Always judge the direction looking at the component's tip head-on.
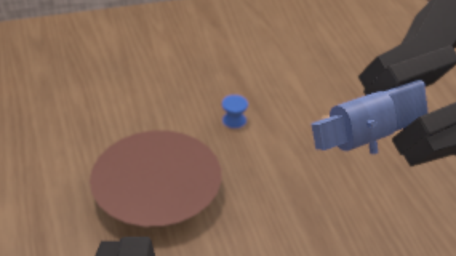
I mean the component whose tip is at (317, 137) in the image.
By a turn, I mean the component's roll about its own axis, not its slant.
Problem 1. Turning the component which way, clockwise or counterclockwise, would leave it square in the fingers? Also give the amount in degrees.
counterclockwise, 30.8°

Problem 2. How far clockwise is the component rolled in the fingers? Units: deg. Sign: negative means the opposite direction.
30.8
